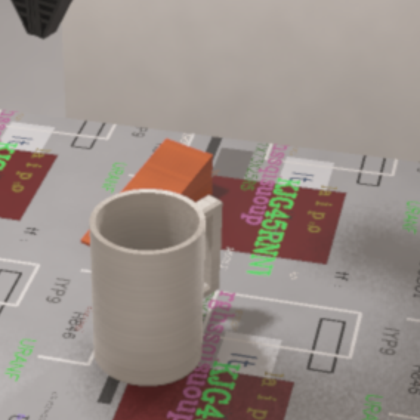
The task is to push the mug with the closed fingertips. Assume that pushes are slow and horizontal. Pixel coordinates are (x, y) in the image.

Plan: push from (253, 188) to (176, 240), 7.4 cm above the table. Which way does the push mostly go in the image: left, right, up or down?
left

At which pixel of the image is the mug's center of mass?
(154, 290)

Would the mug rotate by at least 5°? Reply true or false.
false
